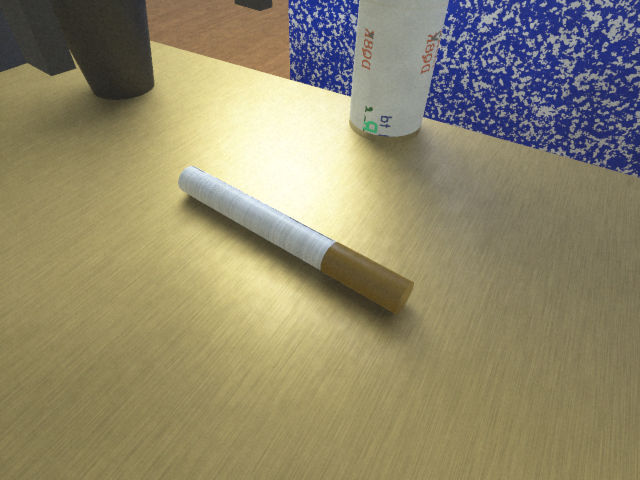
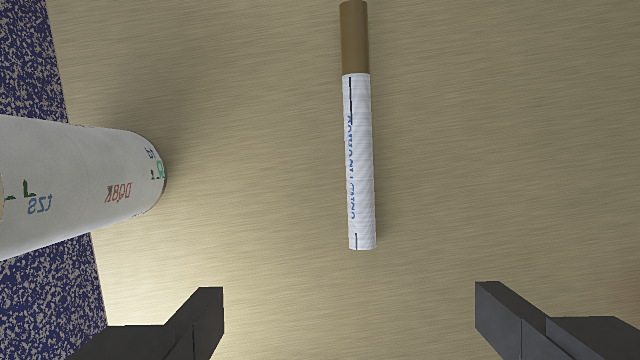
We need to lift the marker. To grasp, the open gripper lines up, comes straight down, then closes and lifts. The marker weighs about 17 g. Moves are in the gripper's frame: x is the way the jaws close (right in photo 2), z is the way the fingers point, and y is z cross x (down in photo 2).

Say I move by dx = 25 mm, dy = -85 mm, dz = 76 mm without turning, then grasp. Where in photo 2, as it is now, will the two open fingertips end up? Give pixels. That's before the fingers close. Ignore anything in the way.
(292, 117) and (469, 113)

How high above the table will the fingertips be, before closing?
7 mm

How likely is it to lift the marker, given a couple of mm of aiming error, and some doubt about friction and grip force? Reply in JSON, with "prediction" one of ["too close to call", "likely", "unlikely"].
{"prediction": "likely"}

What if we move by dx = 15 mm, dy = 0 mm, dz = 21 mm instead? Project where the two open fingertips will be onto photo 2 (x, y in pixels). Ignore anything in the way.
(267, 291) and (490, 287)

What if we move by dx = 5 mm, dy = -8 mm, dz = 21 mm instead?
(244, 274) and (468, 270)
